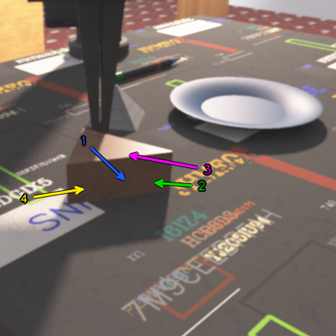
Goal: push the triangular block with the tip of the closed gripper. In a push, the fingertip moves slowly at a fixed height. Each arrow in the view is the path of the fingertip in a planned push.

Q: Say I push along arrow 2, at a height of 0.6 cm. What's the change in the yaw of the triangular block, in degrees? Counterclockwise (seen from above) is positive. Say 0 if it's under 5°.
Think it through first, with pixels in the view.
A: The push goes from (191, 185) to (156, 182).
In the view, it goes mostly left.
The center of mass is at (107, 166). Projected to the push's height, it's at (107, 178).
The push's line passes through the center of mass.
Pushing left, through the center of mass, slides it with almost no turn.
Answer: 0
